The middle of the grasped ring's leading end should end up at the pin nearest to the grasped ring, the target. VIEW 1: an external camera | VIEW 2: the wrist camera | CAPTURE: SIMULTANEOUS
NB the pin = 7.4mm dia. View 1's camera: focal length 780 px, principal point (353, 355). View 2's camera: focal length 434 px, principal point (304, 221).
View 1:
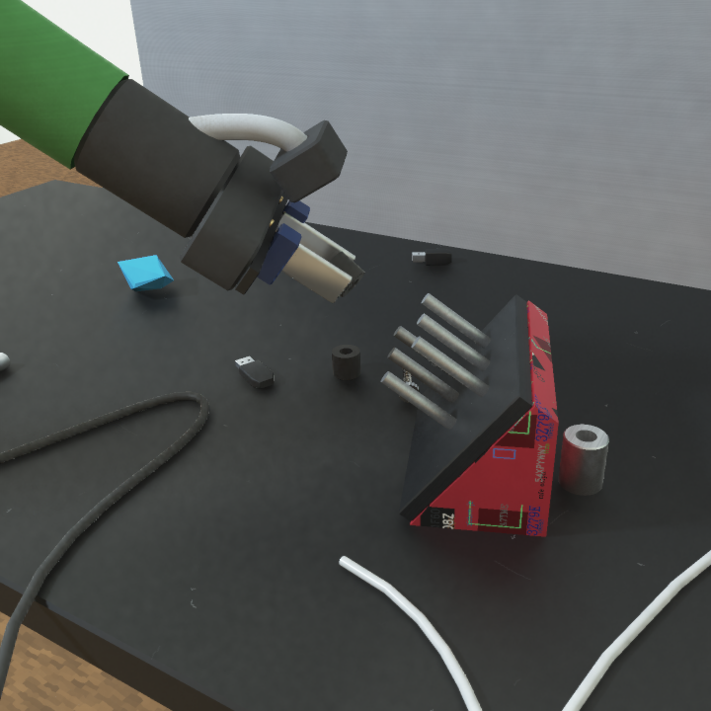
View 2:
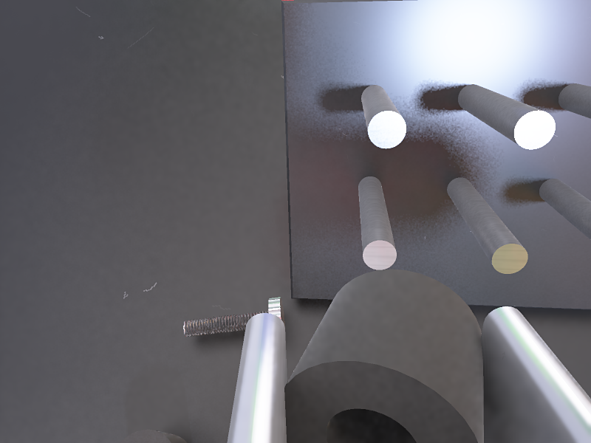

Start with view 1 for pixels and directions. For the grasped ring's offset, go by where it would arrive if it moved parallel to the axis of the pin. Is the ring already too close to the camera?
Yes

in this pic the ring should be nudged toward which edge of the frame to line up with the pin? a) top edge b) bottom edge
b

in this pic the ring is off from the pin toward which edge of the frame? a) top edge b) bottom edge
a

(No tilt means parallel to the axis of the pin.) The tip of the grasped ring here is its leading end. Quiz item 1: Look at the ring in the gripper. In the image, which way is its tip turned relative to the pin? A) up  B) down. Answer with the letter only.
B

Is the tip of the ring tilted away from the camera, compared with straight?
No

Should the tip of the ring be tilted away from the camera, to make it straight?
Yes
